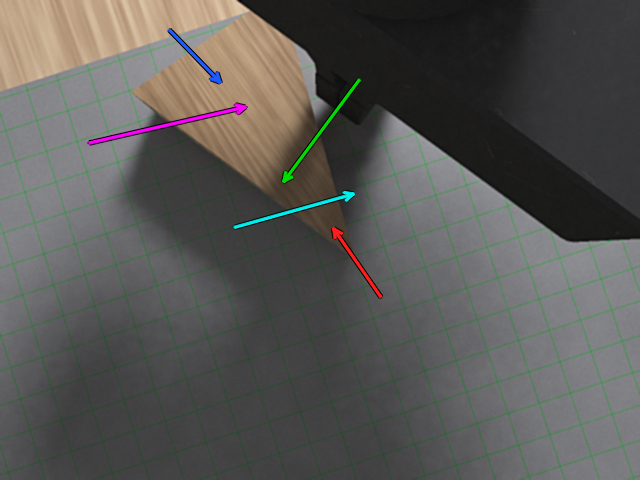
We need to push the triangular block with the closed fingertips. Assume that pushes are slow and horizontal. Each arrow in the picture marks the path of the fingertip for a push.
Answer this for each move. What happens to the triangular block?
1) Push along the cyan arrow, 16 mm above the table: It slides, and turns counterclockwise by about 35° (seen from above).
